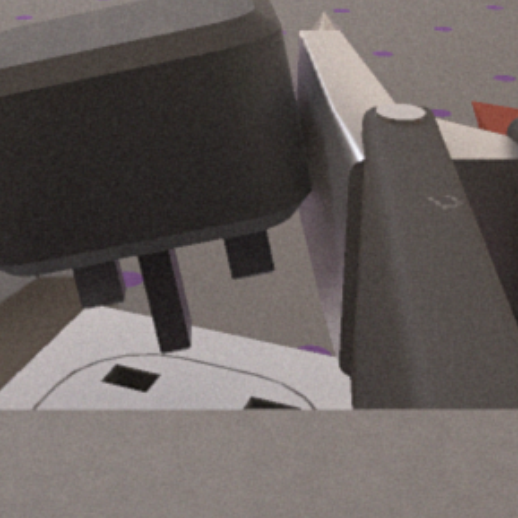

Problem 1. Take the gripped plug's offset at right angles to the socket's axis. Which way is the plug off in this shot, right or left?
It's off to the right.
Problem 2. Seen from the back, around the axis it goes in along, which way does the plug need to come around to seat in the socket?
Clockwise
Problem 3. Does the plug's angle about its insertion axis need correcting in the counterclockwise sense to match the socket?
No.
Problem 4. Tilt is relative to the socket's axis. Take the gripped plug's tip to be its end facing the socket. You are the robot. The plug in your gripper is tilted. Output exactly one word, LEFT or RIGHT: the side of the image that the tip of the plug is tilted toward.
RIGHT
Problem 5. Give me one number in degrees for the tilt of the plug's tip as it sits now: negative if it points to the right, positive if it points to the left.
-12°
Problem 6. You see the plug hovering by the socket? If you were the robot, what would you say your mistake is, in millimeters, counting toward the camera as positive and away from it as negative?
-3 mm
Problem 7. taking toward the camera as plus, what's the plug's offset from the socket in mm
-3 mm
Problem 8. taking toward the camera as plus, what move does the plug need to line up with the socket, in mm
+3 mm
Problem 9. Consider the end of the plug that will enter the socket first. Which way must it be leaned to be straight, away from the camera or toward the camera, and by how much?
Away from the camera, 5°
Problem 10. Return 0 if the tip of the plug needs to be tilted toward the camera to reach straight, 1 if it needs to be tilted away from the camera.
1
